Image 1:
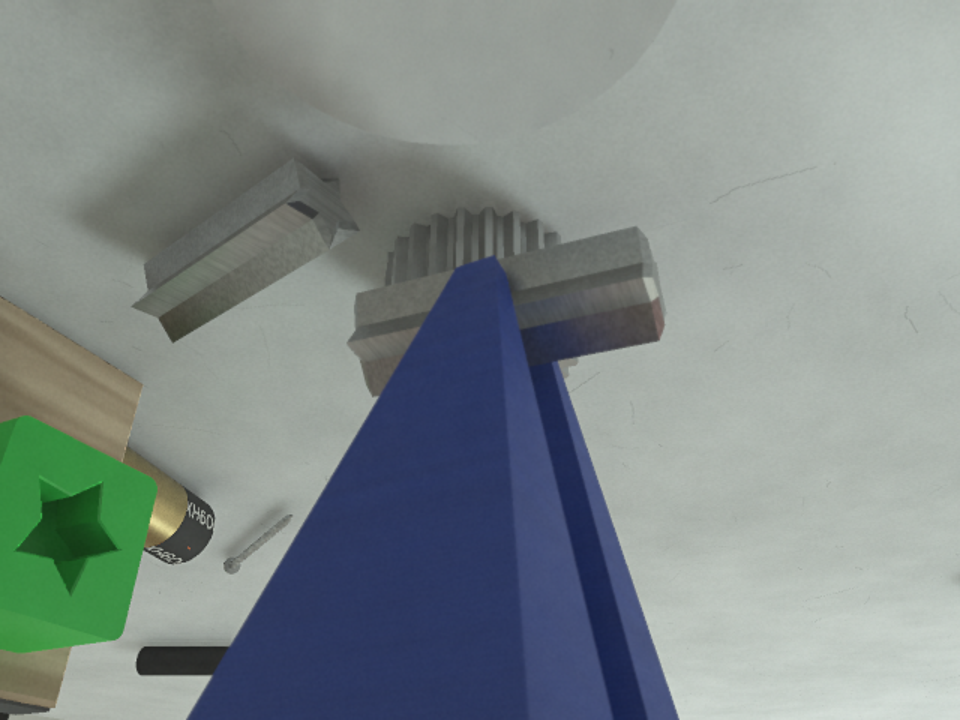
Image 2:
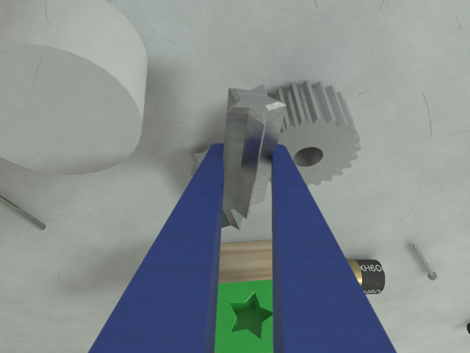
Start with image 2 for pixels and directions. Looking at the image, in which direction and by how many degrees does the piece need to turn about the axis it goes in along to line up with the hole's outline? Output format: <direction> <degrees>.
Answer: counterclockwise 7

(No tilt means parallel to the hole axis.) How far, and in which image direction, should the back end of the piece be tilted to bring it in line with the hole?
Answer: 5° to the left

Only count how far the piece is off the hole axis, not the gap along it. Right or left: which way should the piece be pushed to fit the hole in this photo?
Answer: It should be pushed to the right.

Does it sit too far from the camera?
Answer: Yes.

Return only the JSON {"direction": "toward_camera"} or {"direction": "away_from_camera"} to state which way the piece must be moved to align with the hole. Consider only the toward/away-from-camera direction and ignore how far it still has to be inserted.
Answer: {"direction": "toward_camera"}
